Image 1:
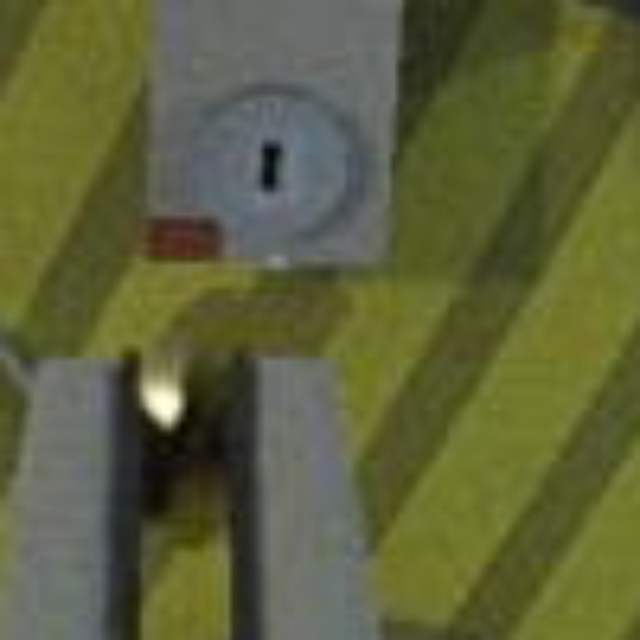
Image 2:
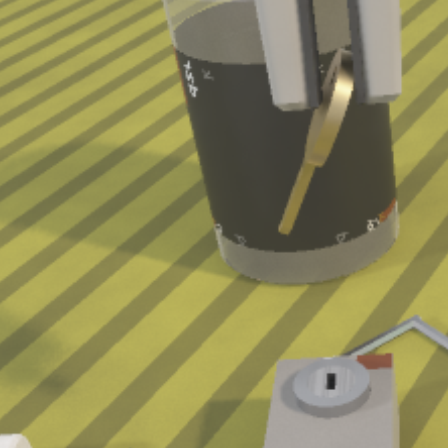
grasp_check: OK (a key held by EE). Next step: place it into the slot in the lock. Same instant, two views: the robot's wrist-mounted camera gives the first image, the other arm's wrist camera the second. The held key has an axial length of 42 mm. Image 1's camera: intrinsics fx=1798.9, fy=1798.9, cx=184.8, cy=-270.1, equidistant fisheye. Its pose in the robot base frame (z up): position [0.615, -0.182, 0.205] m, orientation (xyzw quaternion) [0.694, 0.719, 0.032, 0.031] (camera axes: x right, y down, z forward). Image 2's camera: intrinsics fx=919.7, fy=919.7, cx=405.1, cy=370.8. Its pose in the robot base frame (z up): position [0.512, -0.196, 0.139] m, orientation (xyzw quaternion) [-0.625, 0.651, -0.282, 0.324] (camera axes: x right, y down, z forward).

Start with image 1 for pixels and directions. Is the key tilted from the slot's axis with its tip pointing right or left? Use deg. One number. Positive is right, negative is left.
25
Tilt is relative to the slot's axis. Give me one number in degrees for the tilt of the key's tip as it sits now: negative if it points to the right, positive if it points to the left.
-25°
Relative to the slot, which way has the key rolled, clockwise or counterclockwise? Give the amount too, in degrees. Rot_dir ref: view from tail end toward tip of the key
Hard to tell from this view: somewhere between 15° clockwise and 15° counterclockwise. A closer look or another angle would help.
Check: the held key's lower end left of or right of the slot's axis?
Right
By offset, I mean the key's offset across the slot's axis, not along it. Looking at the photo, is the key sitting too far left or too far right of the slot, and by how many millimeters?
Too far right, 5 mm
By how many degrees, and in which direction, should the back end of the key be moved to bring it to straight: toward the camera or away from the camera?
7°, away from the camera
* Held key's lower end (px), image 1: (342, 304)
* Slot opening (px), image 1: (270, 166)
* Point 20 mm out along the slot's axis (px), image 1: (278, 223)
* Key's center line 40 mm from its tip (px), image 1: (160, 460)
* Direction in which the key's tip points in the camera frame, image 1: [0.44, -0.04, 0.90]
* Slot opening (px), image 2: (331, 381)
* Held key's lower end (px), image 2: (283, 231)
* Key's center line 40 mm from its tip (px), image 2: (346, 65)
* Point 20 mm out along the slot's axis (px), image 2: (321, 315)
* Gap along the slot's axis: 4.3 cm
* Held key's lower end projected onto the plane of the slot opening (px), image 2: (310, 383)
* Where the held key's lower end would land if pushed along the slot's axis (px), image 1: (312, 165)
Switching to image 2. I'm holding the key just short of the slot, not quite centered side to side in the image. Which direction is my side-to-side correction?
Rightward.
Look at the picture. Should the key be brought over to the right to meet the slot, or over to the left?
right
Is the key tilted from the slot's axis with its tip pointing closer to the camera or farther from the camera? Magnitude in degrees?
Farther, 6°
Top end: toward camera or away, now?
toward
